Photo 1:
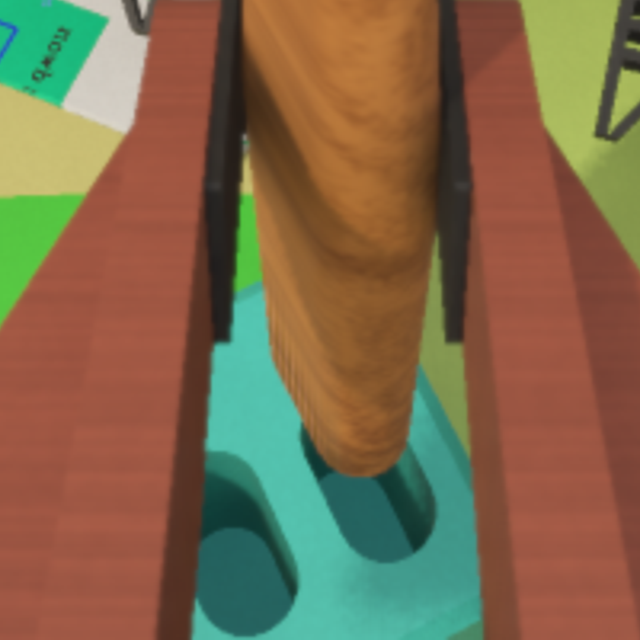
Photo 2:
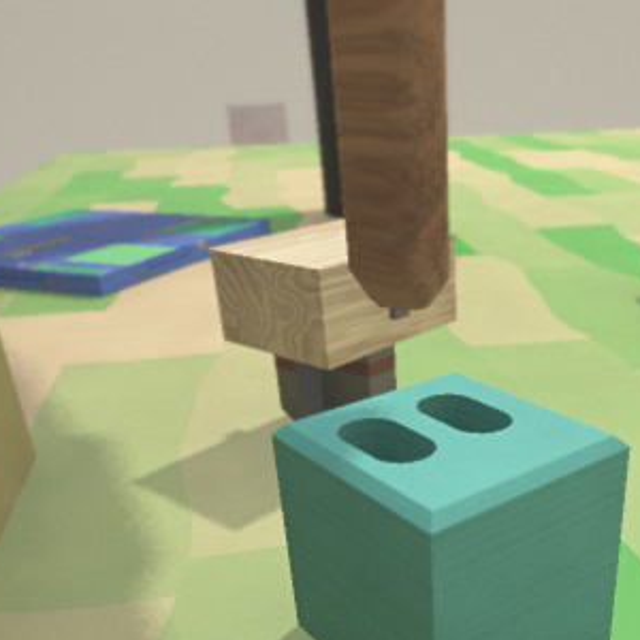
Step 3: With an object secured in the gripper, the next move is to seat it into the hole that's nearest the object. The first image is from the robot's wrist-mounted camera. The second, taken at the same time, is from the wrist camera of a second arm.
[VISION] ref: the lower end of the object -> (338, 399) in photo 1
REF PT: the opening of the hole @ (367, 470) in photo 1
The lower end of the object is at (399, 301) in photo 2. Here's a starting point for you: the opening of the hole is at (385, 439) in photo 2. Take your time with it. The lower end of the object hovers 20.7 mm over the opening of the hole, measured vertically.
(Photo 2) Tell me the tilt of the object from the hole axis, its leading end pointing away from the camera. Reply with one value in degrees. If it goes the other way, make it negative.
0
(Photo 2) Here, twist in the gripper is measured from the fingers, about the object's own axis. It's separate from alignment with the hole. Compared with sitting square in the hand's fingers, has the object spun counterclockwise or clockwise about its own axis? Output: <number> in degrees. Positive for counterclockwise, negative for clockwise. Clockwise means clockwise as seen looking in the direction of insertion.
28
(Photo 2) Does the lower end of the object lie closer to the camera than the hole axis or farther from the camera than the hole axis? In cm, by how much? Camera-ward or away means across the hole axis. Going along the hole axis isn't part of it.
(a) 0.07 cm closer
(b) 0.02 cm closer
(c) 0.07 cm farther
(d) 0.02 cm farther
a
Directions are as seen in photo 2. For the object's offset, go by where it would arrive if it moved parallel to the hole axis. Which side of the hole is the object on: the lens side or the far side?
the lens side
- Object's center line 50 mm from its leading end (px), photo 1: (339, 179)
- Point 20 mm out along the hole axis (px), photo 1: (370, 415)
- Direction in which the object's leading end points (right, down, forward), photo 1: [0.00, 0.55, 0.83]
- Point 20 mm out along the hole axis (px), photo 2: (377, 306)
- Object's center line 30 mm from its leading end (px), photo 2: (387, 47)
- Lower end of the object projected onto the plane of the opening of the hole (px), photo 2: (406, 440)
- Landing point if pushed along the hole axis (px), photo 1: (338, 458)
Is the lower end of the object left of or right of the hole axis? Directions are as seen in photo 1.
Left
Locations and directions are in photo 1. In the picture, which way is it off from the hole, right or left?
left
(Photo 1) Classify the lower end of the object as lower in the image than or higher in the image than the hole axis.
Higher
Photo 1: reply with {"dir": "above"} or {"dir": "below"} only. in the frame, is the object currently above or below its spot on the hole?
{"dir": "above"}
